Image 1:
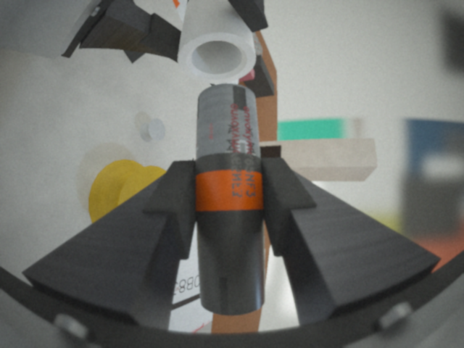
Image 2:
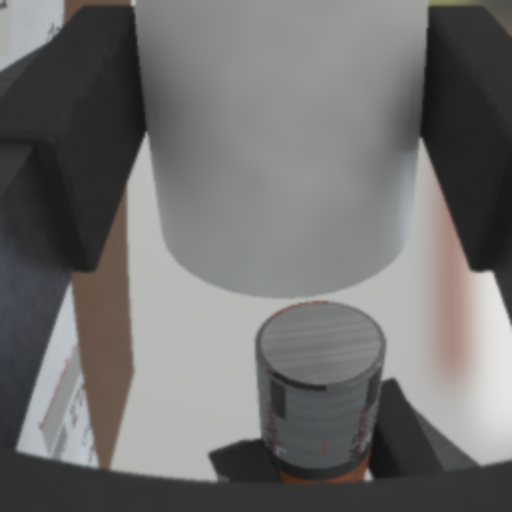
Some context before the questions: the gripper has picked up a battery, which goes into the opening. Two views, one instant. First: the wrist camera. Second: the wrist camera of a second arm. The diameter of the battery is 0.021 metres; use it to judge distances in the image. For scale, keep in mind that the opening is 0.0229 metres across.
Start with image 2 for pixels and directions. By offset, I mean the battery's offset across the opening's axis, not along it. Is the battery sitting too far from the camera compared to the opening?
No

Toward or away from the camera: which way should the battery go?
Away from the camera

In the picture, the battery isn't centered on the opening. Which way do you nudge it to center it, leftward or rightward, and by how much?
Leftward, 5.1 mm

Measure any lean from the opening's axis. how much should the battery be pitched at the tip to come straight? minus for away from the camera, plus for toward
+1.6°
